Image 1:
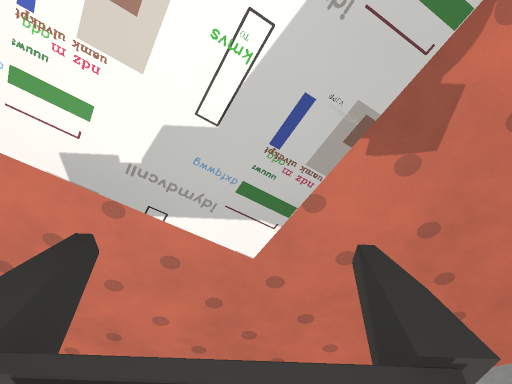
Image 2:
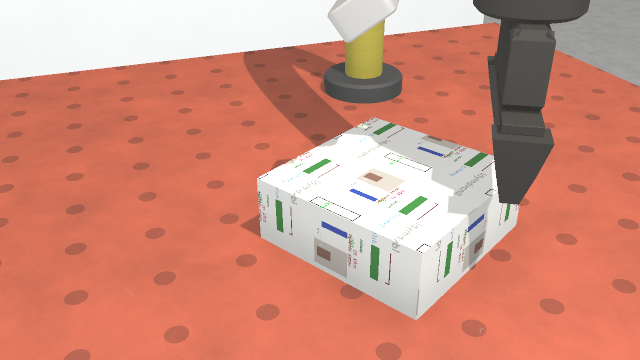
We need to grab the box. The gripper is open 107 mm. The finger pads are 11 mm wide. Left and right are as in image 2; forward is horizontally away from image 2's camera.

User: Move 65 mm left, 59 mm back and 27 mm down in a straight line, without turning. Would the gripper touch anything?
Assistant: Yes
